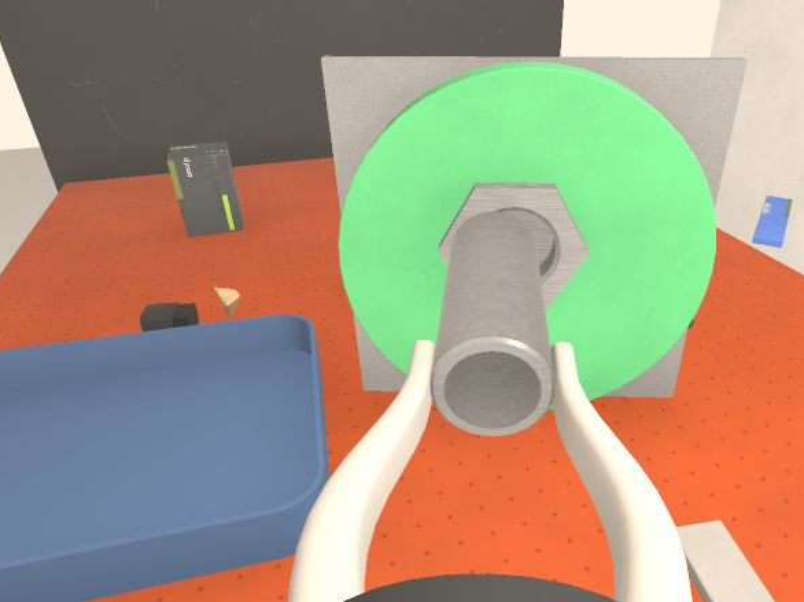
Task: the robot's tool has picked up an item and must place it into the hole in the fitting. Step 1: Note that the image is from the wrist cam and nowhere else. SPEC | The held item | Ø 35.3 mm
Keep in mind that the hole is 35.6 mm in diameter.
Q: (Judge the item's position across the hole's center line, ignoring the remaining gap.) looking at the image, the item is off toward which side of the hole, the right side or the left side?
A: the left side
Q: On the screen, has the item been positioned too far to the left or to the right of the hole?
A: It has been positioned too far to the left.
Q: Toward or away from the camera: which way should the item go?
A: Away from the camera
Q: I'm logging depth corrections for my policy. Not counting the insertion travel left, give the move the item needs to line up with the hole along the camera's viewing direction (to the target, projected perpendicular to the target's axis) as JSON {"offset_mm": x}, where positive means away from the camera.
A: {"offset_mm": 1.5}
